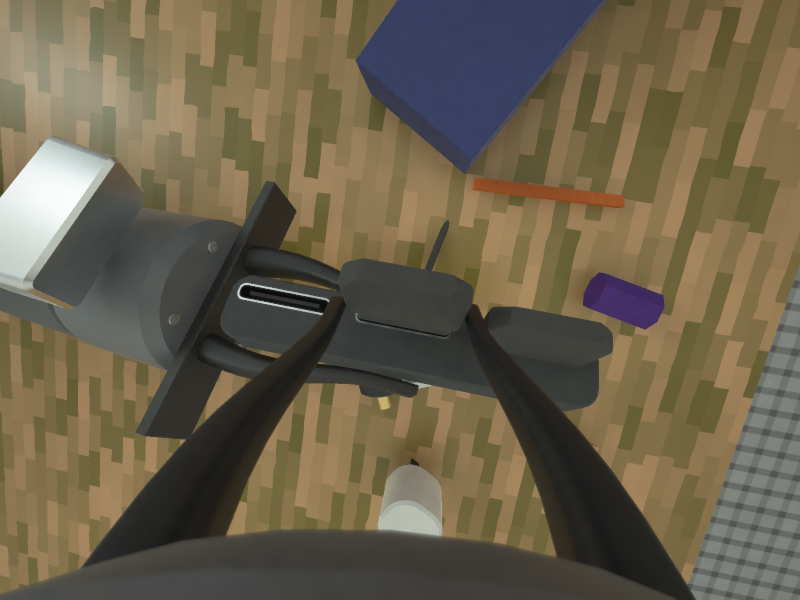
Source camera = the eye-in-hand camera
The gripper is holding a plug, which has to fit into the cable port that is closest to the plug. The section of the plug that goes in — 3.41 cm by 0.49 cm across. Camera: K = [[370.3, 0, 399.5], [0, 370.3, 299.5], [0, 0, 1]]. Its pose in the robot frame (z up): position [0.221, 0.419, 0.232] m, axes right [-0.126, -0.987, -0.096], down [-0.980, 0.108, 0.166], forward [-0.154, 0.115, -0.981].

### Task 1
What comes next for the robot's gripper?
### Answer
It's lined up and straight, so push it straight in.
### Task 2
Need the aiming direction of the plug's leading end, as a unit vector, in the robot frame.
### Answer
[-0.50, 0.16, -0.85]
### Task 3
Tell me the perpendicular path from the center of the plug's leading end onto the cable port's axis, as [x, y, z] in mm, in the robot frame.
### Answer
[0.0, 0.1, 0.0]
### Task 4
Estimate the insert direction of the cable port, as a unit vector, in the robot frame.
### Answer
[-0.50, 0.16, -0.85]
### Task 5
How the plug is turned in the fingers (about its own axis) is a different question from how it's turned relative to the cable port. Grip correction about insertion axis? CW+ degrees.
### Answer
-8.1°
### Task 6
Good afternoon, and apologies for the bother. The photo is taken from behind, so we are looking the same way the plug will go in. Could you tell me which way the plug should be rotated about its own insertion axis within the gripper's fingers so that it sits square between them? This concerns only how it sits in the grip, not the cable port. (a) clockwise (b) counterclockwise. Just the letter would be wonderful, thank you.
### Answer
b
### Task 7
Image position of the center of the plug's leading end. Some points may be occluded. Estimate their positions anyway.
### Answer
[403, 321]
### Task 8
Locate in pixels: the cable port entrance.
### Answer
[403, 322]
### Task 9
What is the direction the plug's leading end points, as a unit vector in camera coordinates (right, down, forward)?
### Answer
[-0.01, 0.36, 0.93]
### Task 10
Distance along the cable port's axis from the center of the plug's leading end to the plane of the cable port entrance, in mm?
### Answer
1.4 mm
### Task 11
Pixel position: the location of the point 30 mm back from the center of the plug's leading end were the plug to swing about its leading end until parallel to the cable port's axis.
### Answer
[405, 288]
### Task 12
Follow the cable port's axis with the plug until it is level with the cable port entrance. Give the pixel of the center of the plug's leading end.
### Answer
[403, 322]
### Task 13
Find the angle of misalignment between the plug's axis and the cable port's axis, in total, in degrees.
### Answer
0.1°
